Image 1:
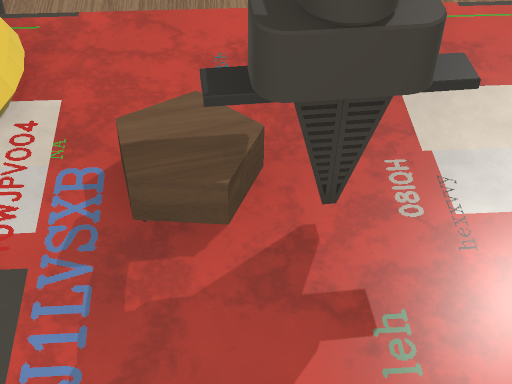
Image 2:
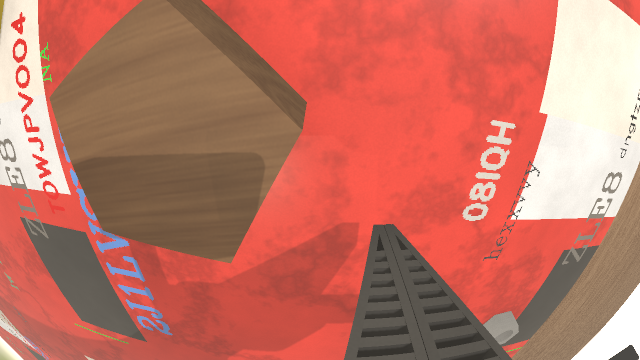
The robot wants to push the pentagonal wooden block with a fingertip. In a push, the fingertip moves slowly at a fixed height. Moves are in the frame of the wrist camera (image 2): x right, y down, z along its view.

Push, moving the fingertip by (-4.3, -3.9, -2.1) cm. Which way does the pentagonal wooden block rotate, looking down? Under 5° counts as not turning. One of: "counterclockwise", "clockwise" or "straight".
counterclockwise
